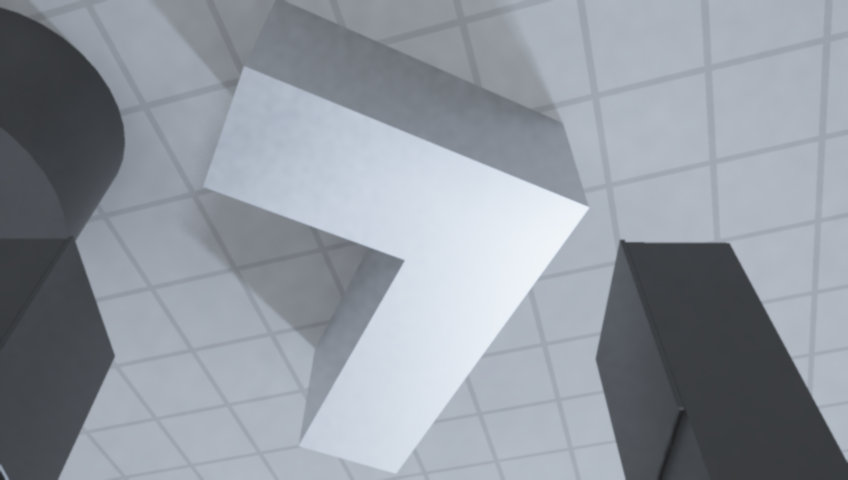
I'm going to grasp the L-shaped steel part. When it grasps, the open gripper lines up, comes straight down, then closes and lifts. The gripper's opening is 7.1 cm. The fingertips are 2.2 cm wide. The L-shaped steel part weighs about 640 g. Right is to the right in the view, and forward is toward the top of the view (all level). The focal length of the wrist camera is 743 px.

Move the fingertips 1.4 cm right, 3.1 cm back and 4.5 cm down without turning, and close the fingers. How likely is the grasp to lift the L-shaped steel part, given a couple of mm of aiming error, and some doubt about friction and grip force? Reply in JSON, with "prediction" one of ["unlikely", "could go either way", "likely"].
{"prediction": "likely"}

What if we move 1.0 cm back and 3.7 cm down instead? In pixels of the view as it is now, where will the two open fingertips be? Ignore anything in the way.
(180, 208) and (560, 210)

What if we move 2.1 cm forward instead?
(51, 173) and (631, 176)

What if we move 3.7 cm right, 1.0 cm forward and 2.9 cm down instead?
(372, 132) and (809, 134)

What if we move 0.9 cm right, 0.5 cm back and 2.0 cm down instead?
(205, 238) and (636, 241)

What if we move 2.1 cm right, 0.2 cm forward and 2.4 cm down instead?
(274, 193) and (707, 196)
